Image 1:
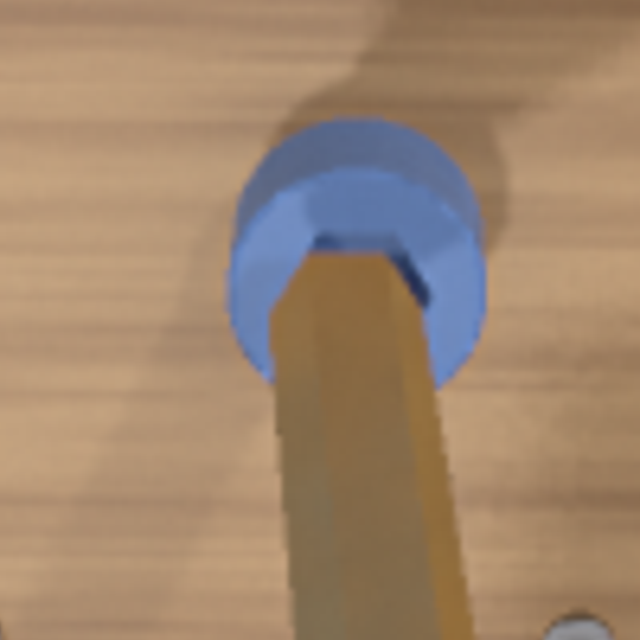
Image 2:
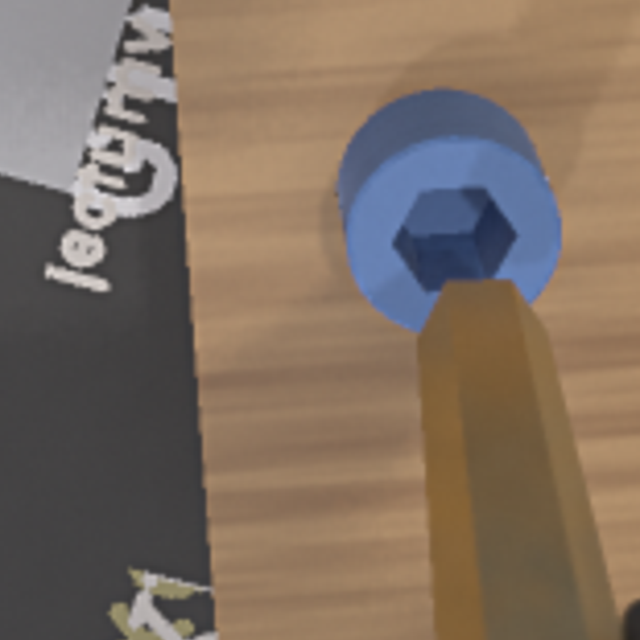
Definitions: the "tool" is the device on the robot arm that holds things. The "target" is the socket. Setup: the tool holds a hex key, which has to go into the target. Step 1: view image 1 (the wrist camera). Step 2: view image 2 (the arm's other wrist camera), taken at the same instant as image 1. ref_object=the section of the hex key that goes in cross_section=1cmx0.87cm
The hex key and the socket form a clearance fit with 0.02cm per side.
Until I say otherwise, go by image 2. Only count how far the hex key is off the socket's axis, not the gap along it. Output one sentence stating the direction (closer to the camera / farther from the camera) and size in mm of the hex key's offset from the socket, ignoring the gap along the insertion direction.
The hex key is 3.2 mm farther from the camera.

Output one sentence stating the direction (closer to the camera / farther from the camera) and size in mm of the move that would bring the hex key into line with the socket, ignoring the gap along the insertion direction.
Move it 3.2 mm closer to the camera.

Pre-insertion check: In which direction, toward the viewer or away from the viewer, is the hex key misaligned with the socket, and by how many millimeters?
Away from the viewer, 3.2 mm

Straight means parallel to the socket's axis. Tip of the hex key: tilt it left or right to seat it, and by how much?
Left by 2°

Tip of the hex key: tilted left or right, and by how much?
Right by 2°

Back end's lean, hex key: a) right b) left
b

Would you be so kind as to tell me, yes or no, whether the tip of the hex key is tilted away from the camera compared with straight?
Yes

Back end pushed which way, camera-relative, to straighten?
Away from the camera.

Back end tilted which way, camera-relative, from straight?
Toward the camera.
